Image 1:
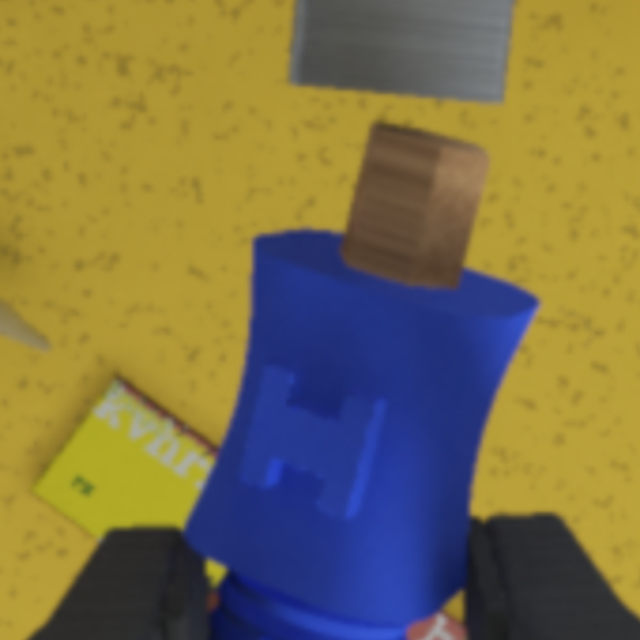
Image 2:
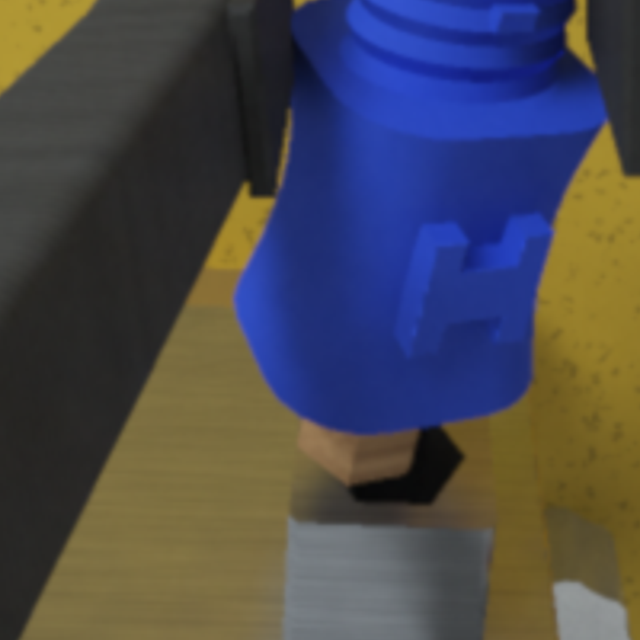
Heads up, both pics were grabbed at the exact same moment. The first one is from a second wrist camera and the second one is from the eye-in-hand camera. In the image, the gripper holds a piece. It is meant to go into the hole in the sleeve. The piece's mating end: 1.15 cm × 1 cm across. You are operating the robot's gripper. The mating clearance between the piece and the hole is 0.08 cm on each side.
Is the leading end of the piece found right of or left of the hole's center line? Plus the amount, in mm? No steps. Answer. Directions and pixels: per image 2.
left, 4 mm
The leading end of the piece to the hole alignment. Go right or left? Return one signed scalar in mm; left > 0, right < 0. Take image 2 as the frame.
-4
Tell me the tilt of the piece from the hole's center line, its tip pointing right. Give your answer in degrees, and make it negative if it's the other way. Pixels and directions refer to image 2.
-8
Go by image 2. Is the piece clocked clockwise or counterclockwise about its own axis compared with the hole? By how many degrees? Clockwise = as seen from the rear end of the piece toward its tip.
counterclockwise, 24°
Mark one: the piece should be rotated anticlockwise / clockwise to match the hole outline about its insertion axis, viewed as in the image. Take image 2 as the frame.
clockwise
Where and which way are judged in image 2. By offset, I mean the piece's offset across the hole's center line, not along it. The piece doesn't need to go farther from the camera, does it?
Yes, it does.
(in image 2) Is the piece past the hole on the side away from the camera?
No
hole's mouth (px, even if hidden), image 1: (392, 87)
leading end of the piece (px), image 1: (431, 137)
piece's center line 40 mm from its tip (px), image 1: (324, 562)
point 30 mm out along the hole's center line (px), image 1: (360, 415)
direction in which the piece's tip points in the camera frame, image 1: [0.23, -0.96, -0.14]
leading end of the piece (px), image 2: (355, 438)
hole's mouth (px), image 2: (394, 454)
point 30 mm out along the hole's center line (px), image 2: (416, 176)
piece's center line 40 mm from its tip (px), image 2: (454, 47)
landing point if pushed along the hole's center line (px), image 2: (353, 471)
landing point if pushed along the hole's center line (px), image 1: (435, 93)
